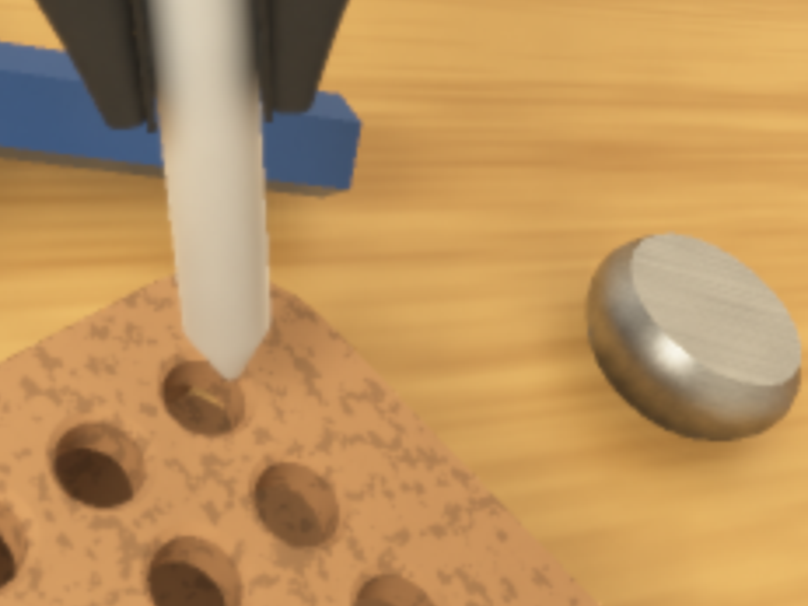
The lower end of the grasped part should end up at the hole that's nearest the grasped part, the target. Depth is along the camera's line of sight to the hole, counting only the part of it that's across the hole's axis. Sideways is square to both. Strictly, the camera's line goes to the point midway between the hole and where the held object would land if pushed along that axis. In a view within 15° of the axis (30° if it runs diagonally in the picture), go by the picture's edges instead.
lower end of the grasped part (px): (231, 370)
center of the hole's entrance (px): (207, 391)
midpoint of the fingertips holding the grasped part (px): (206, 79)
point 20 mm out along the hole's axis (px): (269, 273)
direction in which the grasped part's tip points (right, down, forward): [0.03, 0.82, 0.57]
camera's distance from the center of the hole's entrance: 14.4 cm
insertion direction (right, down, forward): [-0.35, 0.76, 0.55]
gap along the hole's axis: 7.3 mm
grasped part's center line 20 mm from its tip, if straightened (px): (298, 244)
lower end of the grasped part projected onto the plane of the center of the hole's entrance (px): (209, 411)
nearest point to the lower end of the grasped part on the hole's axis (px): (228, 351)

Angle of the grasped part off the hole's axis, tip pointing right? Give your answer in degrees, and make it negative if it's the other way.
21

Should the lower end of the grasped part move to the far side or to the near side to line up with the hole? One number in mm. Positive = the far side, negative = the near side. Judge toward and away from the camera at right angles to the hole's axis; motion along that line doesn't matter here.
2.2

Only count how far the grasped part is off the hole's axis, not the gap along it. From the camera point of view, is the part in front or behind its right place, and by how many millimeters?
In front, 2.2 mm
